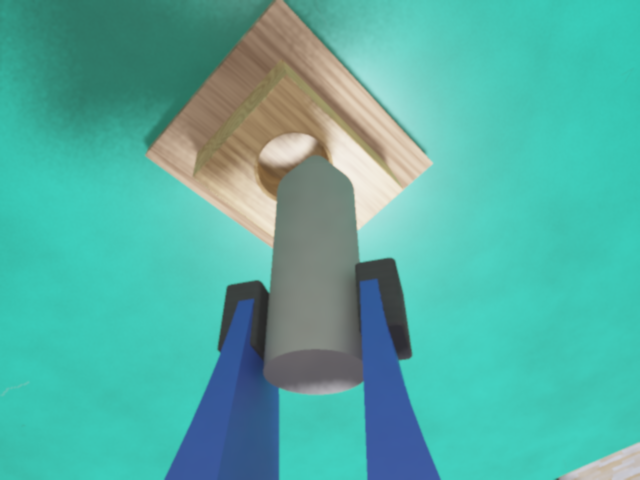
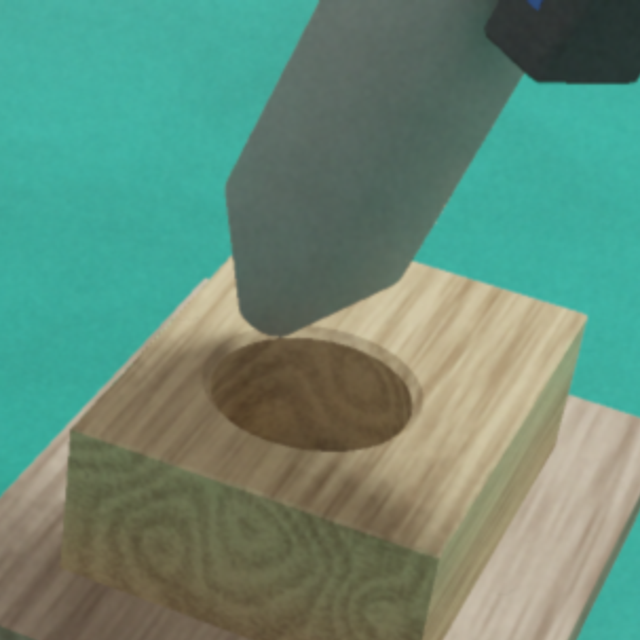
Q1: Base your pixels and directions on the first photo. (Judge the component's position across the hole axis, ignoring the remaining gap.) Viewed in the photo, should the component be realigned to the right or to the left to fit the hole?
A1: Left
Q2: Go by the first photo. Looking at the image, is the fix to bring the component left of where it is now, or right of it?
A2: The fix is to bring it left.
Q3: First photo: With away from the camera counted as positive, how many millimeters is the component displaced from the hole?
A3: -2.6 mm
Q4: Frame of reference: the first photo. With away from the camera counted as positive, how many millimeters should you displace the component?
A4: 2.6 mm
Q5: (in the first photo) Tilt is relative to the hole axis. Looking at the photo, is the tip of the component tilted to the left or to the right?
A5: To the right.
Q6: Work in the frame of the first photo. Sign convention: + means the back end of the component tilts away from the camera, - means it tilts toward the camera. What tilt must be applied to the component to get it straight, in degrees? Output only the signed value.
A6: -14
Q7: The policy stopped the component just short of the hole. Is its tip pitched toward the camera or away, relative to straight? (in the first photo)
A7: Its tip is pitched toward the camera.
